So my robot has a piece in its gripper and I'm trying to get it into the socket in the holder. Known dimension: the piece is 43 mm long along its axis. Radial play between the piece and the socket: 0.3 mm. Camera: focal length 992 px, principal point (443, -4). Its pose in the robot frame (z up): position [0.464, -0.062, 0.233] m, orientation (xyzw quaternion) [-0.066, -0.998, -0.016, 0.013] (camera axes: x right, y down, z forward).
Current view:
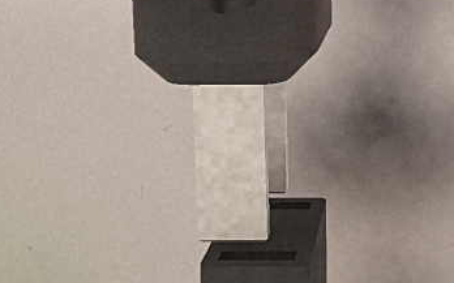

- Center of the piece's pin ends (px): (246, 215)
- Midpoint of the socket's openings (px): (268, 229)
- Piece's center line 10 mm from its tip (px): (243, 116)
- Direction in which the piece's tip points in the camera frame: [0.00, 0.99, 0.15]
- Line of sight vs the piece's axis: 69°
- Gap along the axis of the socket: 1 mm
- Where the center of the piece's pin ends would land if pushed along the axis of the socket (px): (246, 224)

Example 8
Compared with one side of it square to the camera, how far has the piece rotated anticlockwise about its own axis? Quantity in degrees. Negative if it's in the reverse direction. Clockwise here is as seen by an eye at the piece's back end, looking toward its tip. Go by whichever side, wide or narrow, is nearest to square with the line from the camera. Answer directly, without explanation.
-11

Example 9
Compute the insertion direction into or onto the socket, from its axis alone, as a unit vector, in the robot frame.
[0.13, 0.98, -0.12]

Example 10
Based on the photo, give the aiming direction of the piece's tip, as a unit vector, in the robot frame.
[0.13, 0.98, -0.12]

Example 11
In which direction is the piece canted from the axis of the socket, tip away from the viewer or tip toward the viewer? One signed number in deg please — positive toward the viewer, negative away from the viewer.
0

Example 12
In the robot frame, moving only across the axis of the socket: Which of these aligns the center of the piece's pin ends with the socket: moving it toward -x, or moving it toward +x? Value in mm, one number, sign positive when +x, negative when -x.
-2

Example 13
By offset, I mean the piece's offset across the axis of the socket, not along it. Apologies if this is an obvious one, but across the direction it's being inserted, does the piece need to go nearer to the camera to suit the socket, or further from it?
nearer

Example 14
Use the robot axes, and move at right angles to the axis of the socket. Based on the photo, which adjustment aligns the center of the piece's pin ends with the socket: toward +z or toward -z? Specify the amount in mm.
+z, 1 mm

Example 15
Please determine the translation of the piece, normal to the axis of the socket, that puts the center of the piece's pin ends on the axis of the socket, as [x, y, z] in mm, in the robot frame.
[-2.3, 0.5, 1.3]

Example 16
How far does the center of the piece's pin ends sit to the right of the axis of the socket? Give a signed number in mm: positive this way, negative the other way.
-2

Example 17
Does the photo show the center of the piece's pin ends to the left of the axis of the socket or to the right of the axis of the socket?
Left
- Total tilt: 1°
